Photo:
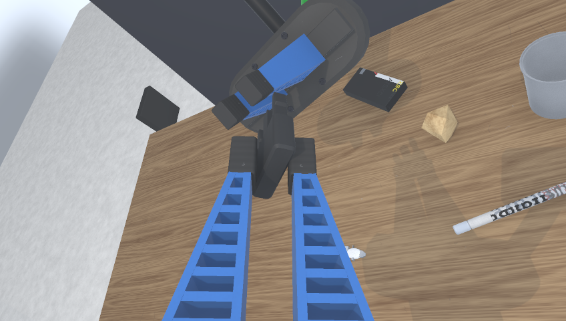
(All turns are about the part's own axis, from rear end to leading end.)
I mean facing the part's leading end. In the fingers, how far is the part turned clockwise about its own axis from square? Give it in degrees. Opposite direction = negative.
-17
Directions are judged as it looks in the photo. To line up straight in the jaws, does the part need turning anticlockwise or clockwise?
anticlockwise
